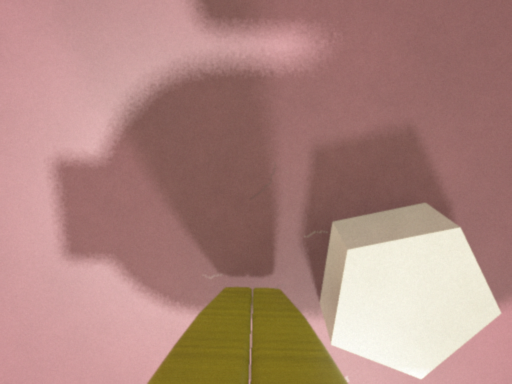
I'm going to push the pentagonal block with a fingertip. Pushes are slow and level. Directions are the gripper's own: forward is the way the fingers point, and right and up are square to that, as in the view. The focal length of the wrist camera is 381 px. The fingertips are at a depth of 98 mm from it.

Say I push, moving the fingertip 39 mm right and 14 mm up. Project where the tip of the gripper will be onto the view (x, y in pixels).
[410, 247]

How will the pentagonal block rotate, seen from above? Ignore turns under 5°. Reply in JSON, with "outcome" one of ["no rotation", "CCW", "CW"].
{"outcome": "CW"}
